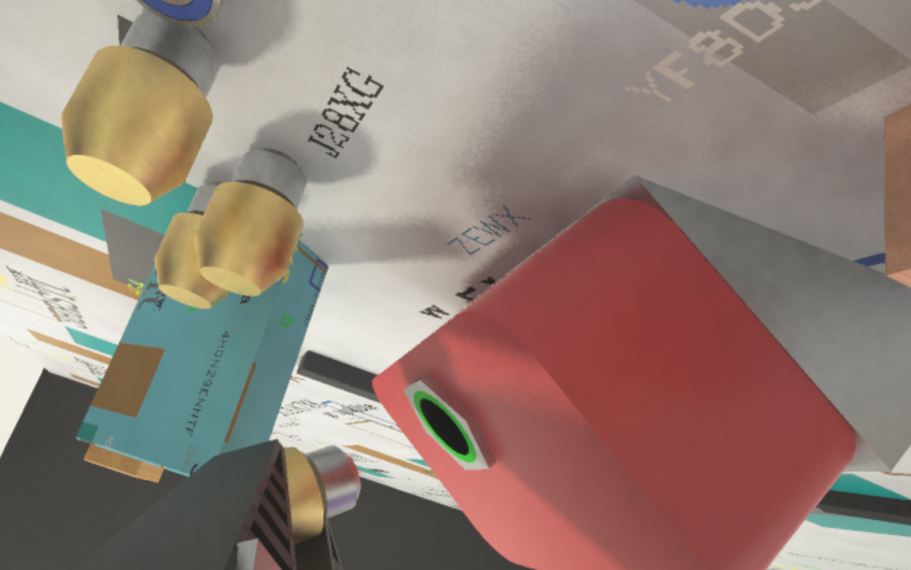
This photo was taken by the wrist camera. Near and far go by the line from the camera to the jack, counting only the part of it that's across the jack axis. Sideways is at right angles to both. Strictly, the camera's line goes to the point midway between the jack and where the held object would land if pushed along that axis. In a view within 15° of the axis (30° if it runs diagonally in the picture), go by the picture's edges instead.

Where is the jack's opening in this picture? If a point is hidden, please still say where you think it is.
(443, 426)

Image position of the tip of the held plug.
(348, 473)

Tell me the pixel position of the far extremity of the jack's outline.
(435, 432)

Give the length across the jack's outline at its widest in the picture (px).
72

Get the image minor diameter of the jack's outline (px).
22

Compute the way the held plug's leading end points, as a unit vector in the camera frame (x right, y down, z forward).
[0.86, -0.18, 0.49]

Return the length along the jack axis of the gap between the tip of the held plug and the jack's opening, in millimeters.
24.1

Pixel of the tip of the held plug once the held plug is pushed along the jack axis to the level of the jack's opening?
(413, 419)

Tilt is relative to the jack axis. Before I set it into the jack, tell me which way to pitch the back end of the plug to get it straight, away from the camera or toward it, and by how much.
Away from the camera by 17°

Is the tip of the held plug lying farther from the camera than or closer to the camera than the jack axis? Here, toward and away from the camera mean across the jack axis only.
Farther

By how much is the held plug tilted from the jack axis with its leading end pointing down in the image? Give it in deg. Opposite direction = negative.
+17
